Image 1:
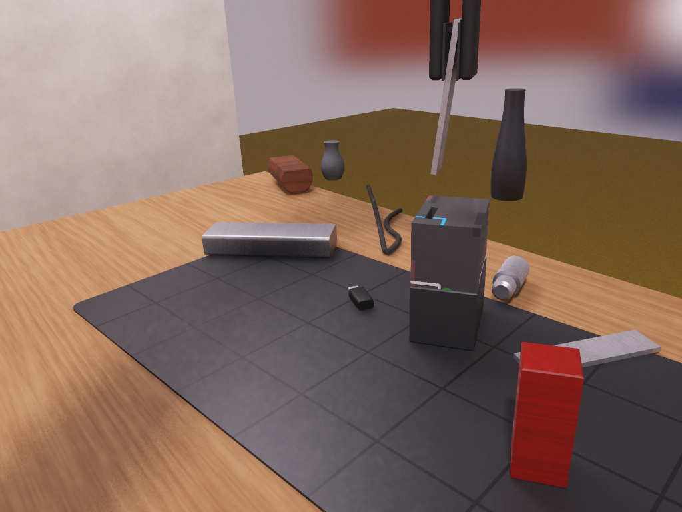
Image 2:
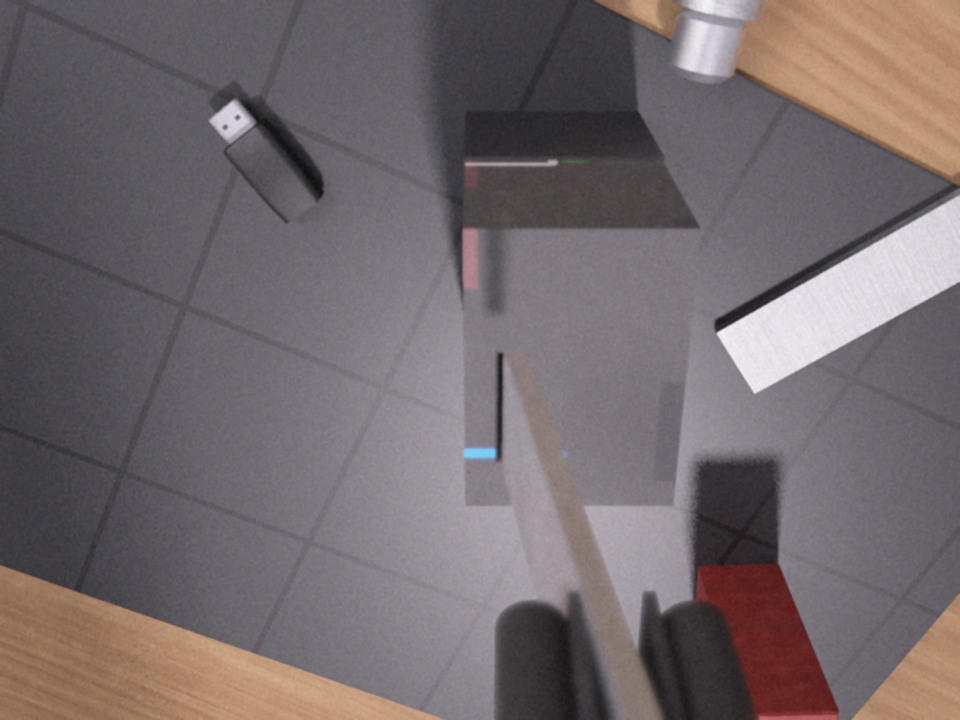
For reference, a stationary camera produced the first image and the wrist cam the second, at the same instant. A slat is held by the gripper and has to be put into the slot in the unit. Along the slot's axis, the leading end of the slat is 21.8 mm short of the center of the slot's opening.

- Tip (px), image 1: x=436, y=170
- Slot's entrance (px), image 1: x=431, y=212
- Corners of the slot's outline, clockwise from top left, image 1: x=431, y=206, x=438, y=207, x=431, y=218, x=424, y=218
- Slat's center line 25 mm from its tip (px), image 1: x=442, y=127
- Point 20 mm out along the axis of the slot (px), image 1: x=432, y=178
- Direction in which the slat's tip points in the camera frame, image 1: [-0.07, 0.90, 0.43]
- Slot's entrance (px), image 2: x=509, y=408
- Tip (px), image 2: x=513, y=410
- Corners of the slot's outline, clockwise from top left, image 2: x=498, y=353, x=521, y=353, x=519, y=459, x=497, y=459
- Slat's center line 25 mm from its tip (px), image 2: x=543, y=506
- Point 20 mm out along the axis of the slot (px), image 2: x=512, y=471
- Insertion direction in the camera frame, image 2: [0.00, -0.45, 0.89]
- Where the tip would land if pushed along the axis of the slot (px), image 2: x=509, y=345
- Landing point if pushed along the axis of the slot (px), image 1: x=435, y=206
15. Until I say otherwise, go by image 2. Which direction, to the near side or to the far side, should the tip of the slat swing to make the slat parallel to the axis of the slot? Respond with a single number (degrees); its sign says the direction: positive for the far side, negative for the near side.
1
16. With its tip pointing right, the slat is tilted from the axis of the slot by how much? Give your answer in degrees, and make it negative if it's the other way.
-7
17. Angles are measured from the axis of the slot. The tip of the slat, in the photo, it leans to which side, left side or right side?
left
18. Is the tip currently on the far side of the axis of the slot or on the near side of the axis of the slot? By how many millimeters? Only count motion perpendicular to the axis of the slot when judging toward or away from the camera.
11.9 mm to the near side
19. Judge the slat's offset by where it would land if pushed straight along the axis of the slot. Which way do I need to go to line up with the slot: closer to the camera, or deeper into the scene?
Deeper into the scene.
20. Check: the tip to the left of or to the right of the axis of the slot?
Right
